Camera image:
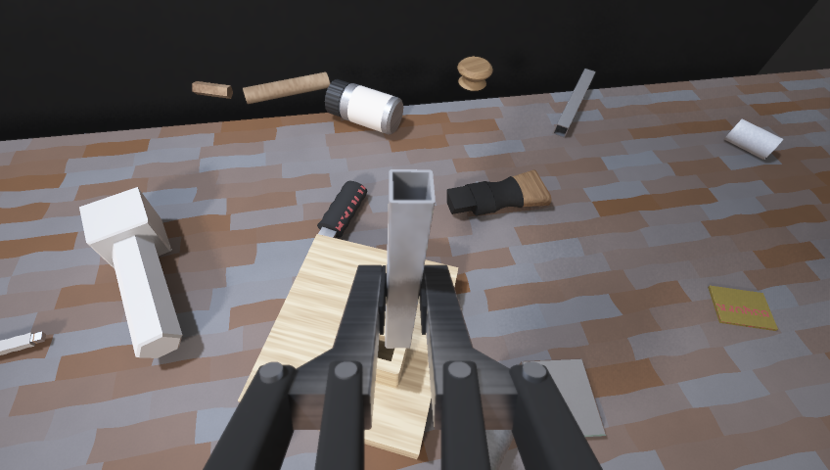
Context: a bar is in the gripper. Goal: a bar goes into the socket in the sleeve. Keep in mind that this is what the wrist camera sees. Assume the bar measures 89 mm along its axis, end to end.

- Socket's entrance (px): (383, 347)
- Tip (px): (397, 336)
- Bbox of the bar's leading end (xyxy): [385, 324, 410, 348]
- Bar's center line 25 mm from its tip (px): (400, 309)
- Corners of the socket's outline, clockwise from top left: (375, 333), (397, 339), (391, 361), (368, 355)
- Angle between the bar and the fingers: 60°
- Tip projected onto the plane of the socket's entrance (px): (396, 354)

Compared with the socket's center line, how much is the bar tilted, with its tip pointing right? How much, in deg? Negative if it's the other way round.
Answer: -1

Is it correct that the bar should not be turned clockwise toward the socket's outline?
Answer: No

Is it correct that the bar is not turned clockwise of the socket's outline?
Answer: Yes

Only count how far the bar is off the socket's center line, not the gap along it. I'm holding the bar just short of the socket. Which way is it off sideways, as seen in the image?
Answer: Right.

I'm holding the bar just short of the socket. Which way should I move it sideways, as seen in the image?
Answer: Left.

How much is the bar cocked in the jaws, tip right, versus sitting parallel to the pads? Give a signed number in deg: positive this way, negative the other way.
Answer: -3

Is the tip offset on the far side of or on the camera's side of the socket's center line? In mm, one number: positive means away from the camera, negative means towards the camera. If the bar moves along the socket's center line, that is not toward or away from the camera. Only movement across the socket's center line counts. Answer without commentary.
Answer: -3.3

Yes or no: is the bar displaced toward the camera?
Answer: Yes

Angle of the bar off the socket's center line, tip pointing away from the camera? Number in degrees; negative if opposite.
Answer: 0
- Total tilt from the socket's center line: 1°
